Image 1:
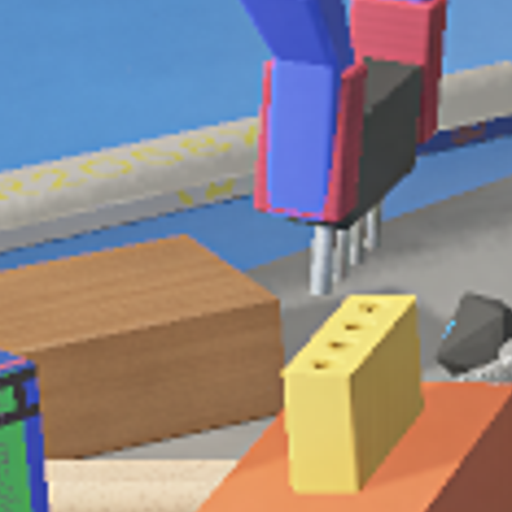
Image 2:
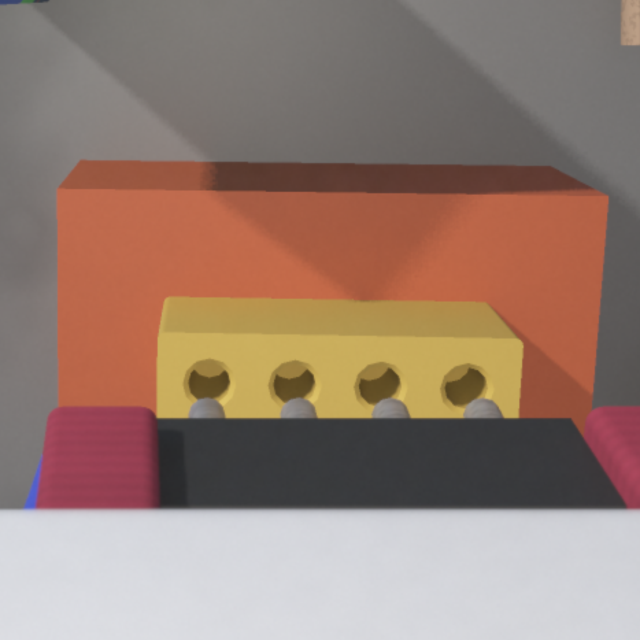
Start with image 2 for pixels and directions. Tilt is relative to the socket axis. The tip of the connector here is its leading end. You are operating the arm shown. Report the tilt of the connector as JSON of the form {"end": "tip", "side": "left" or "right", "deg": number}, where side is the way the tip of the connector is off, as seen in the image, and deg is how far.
{"end": "tip", "side": "left", "deg": 3}
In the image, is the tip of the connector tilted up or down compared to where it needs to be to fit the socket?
up
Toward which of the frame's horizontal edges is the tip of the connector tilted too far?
Toward the top edge
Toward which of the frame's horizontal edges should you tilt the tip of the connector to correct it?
Toward the bottom edge
